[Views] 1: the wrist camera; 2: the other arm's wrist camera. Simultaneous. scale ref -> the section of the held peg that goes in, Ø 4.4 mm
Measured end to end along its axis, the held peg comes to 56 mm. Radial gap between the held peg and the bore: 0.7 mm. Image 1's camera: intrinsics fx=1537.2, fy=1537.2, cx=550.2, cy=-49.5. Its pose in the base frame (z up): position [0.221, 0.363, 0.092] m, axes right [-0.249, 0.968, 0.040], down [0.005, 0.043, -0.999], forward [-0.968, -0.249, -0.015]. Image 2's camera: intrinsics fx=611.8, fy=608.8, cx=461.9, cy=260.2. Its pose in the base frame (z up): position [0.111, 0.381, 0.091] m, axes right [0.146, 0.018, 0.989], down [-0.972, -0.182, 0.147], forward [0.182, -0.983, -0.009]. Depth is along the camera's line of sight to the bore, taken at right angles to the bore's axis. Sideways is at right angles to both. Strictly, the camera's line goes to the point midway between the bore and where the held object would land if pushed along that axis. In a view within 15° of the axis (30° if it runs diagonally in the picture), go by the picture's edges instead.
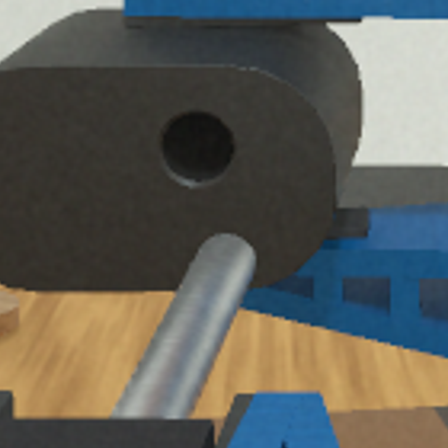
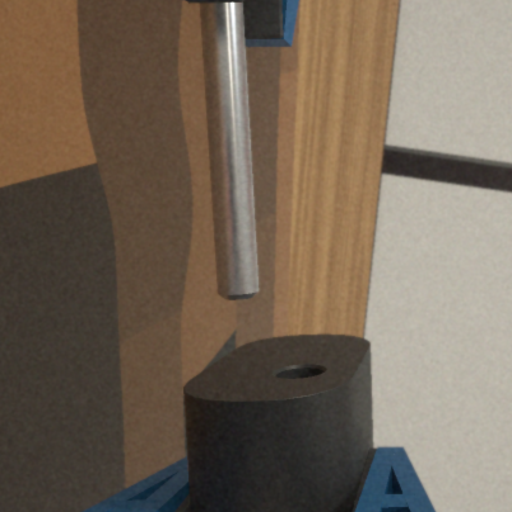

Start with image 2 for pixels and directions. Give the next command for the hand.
Move the held peg 6.5 mm right and 2.4 mm to the far side. Then slide it straight in.
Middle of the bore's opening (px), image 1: x=196, y=149
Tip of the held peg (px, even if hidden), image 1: x=228, y=258
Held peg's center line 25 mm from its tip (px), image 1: x=149, y=420
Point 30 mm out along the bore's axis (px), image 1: x=95, y=296
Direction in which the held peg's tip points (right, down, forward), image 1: [-0.02, -0.18, 0.98]
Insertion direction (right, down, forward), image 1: [-0.02, -0.17, 0.98]
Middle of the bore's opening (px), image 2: x=299, y=371
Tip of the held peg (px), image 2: x=238, y=297
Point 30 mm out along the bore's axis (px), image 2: x=290, y=121
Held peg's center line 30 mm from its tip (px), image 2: x=222, y=25
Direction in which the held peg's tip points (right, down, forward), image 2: [0.02, 1.00, 0.09]
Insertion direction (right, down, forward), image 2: [0.01, 1.00, 0.09]
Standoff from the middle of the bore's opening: 9.8 mm
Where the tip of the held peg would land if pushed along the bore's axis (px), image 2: x=242, y=381
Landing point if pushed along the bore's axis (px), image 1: x=250, y=213
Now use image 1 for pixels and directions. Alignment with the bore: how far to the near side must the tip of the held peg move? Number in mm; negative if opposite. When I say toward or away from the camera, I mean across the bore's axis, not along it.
2.6
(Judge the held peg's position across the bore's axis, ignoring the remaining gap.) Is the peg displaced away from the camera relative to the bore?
Yes
